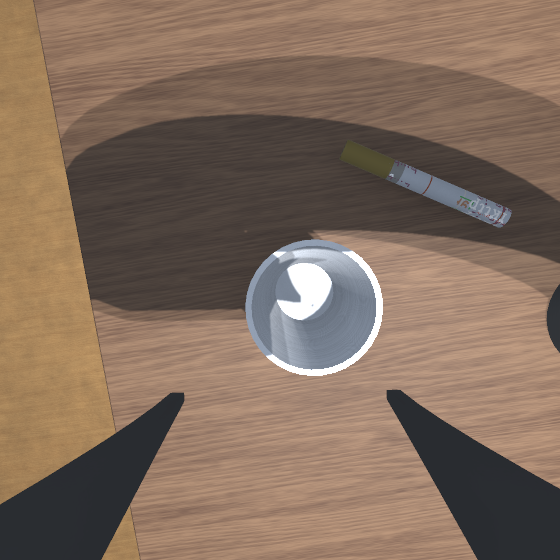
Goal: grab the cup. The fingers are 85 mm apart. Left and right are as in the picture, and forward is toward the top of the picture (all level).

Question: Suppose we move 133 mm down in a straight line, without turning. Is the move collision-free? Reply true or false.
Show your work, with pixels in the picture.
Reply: Path of the gripper's tip: (285, 395) to (284, 329)
Height above the table: 153 mm to 21 mm
After 57 mm, a finger hits the cup at (363, 354).
Answer: false
